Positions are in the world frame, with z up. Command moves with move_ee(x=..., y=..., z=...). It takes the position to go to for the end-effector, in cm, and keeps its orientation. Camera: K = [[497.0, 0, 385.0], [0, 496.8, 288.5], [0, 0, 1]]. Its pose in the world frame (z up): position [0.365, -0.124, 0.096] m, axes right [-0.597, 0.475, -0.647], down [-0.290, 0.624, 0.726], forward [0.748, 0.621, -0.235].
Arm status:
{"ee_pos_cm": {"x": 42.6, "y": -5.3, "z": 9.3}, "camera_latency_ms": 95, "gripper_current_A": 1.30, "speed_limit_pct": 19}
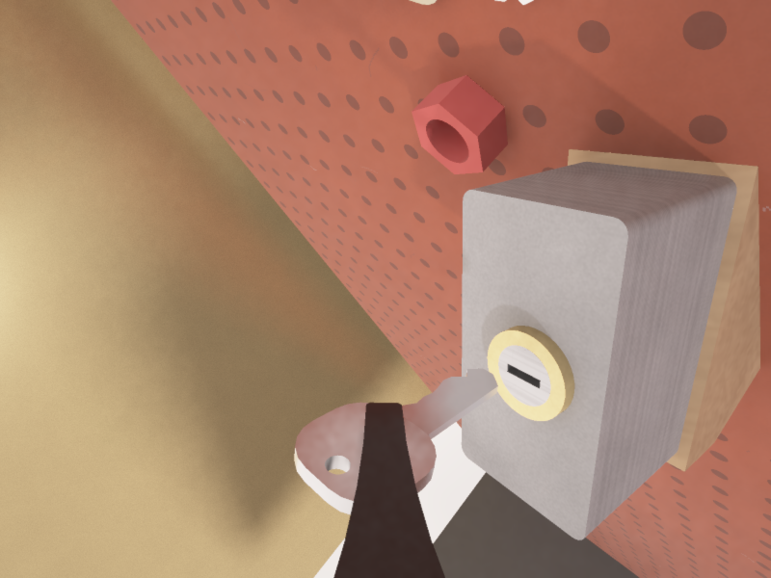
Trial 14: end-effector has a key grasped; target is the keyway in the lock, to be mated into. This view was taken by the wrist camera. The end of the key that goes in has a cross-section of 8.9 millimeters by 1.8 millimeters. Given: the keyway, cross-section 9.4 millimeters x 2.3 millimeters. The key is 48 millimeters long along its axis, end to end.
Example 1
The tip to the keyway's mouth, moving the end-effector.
move_ee(x=42.5, y=-4.4, z=8.6)
